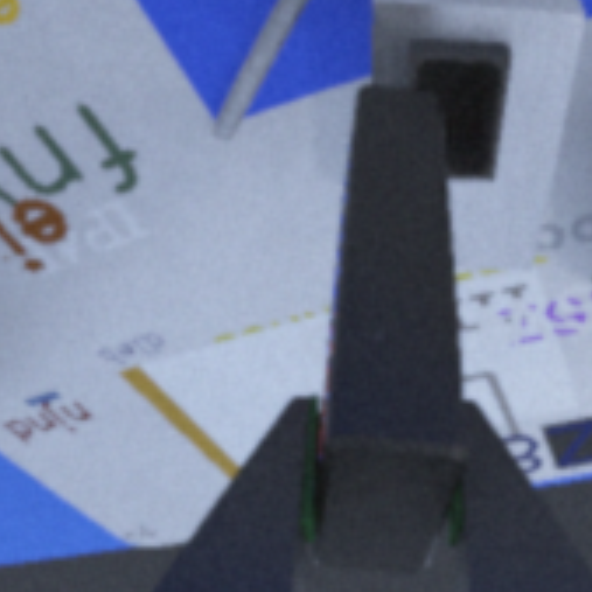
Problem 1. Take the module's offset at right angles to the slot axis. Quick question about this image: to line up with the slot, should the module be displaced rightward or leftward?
It should be displaced rightward.
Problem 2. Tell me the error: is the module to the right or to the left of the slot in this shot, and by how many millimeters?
To the left, 13.6 millimeters
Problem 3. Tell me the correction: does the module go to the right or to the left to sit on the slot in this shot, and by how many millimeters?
To the right, 13.6 millimeters
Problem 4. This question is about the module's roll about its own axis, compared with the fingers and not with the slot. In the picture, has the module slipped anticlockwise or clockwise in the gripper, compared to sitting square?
clockwise
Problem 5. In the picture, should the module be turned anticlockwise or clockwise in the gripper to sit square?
anticlockwise
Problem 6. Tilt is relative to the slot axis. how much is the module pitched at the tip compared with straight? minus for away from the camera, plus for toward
-6°
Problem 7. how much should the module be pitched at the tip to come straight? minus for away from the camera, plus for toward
+6°
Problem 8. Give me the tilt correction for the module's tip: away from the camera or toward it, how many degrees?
Toward the camera, 6°
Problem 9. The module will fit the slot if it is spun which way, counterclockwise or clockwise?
counterclockwise
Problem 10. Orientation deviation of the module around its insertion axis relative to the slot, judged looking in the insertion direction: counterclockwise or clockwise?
clockwise
